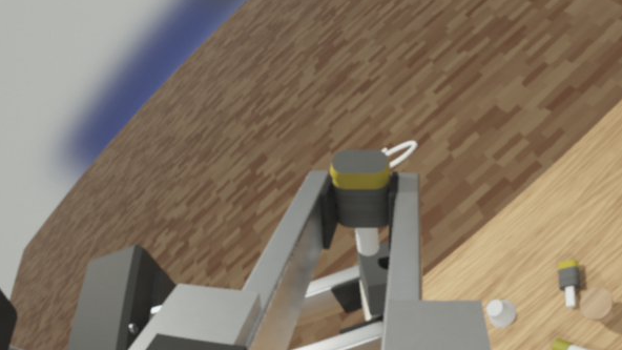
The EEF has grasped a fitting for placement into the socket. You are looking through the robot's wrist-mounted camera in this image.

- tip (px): (368, 248)
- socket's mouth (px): (388, 261)
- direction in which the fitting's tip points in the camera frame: [0.02, 0.84, 0.54]
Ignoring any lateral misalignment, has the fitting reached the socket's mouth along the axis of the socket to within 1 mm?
no
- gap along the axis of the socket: 10.9 mm
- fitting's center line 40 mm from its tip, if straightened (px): (363, 163)
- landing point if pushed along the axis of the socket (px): (369, 267)
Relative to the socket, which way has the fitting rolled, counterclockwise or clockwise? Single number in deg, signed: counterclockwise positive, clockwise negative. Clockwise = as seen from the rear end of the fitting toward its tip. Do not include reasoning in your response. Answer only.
-16
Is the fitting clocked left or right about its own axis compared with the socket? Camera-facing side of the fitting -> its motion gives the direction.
left
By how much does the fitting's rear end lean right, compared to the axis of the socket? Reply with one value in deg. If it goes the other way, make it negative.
-2
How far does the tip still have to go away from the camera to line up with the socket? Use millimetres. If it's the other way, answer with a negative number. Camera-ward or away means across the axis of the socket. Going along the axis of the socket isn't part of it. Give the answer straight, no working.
2.9
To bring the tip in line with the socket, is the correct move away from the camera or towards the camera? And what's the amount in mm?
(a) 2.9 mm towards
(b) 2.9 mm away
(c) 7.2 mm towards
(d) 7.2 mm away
b
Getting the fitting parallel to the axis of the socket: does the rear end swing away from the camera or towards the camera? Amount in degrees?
away, 2°
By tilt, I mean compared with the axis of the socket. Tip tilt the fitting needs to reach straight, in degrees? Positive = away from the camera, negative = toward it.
-2°
